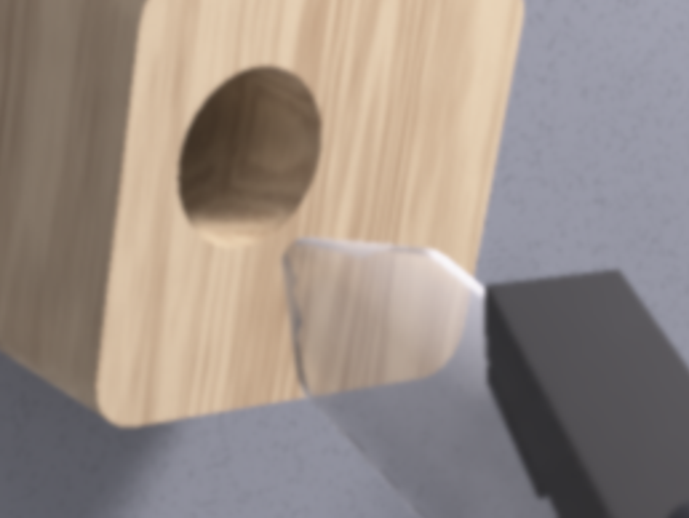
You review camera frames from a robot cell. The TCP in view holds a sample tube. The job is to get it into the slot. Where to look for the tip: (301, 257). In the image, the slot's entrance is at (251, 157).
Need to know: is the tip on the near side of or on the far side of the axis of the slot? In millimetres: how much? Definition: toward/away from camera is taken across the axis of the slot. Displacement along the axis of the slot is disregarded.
near side, 6 mm
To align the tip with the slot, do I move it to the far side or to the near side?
far side
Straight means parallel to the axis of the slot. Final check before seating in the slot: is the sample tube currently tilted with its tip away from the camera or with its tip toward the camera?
It is tilted with its tip 9° away from the camera.
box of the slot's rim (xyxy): [177, 66, 322, 247]
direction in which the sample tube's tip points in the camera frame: [-0.34, -0.46, 0.82]
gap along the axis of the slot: 21 mm
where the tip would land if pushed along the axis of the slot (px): (191, 208)
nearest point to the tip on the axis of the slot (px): (364, 202)
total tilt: 15°
